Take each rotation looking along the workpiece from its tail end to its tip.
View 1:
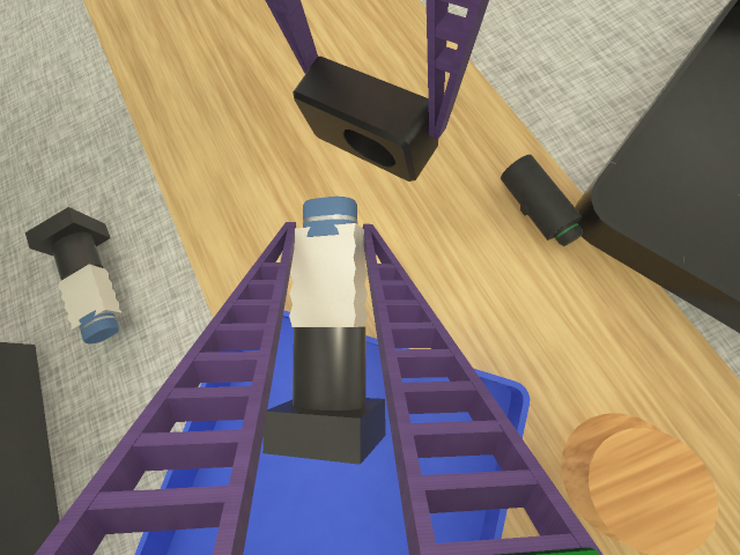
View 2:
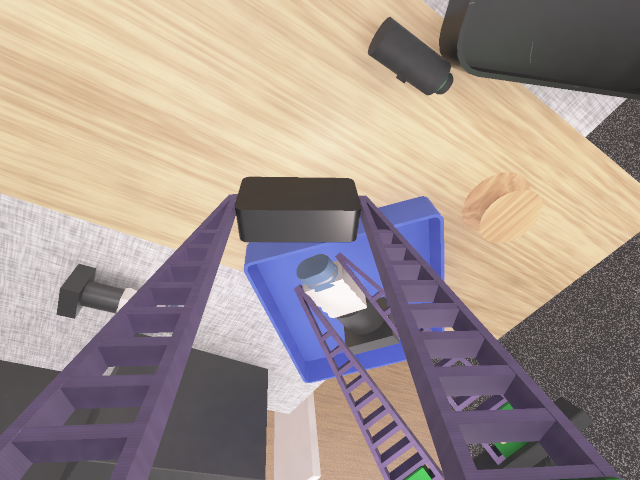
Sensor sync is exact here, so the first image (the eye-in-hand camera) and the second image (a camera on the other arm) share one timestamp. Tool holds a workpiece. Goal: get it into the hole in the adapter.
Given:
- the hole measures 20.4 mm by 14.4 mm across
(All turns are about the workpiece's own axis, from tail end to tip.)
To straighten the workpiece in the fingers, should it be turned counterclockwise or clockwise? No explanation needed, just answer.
clockwise
